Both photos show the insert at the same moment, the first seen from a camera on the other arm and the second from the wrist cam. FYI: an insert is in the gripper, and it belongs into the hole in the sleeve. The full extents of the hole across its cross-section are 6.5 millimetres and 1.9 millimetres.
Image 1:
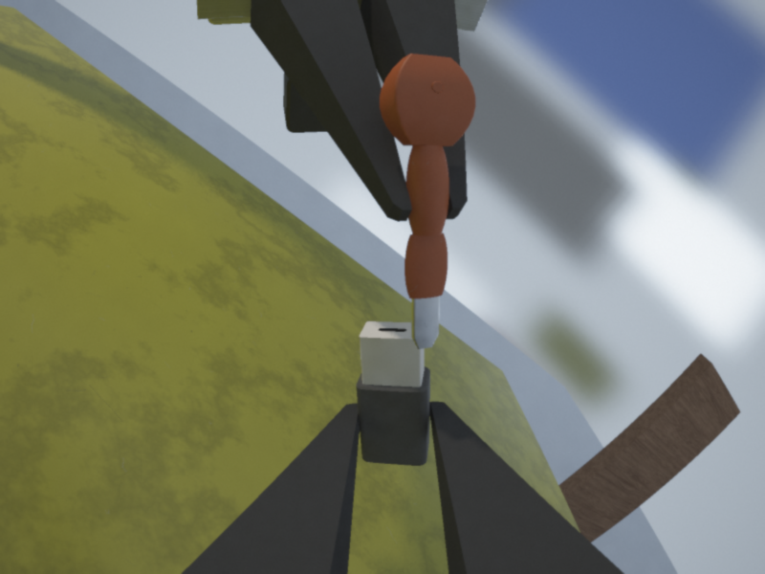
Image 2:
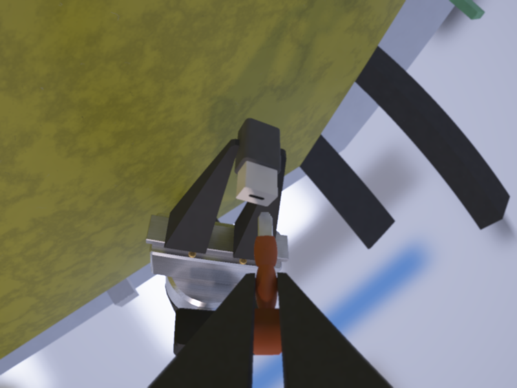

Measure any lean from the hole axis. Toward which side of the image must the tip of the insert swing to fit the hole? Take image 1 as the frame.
Right

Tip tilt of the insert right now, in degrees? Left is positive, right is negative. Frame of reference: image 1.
+2°

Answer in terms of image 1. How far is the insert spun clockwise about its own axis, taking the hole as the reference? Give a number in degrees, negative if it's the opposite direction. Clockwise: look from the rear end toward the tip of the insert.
-27

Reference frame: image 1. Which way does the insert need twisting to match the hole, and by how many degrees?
Clockwise, 27°

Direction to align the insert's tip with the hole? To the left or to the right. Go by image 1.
left

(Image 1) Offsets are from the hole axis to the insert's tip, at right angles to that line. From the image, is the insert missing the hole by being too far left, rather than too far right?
No

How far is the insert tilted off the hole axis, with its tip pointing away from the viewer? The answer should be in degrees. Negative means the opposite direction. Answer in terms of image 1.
-1

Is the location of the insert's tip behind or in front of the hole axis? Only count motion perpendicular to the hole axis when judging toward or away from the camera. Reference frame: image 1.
in front

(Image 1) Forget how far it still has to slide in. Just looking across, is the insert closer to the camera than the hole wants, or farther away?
closer

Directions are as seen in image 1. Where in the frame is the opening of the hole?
(392, 329)

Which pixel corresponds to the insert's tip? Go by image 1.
(424, 347)

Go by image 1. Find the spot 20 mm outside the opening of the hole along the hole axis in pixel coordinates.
(389, 242)

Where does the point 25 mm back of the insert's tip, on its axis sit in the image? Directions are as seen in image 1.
(427, 225)

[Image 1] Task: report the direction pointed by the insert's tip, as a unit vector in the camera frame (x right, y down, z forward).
[0.01, 0.96, 0.29]

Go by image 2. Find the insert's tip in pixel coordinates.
(264, 212)

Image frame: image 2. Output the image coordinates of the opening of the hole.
(256, 197)

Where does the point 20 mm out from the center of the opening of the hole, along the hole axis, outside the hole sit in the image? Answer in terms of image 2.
(254, 246)

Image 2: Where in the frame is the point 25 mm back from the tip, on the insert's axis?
(266, 270)

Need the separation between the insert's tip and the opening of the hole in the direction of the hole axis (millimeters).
0.2

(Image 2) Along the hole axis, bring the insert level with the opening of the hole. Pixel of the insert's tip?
(264, 212)

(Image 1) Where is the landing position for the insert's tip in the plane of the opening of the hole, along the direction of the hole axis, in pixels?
(424, 348)

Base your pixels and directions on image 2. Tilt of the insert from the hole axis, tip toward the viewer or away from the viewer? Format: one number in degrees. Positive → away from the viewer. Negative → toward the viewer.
1
